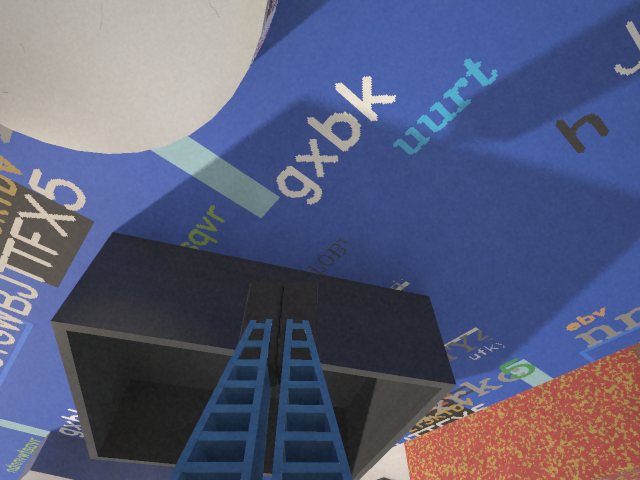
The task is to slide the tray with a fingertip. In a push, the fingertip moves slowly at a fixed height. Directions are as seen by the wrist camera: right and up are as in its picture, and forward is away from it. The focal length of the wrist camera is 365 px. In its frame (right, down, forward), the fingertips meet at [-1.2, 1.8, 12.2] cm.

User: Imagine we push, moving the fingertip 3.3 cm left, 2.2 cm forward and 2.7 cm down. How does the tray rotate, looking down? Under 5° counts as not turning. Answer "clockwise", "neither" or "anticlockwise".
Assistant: anticlockwise

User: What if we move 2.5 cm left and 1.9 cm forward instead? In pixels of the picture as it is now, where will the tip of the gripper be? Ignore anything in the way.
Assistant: [224, 287]

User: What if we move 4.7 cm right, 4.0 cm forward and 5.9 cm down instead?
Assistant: [398, 413]
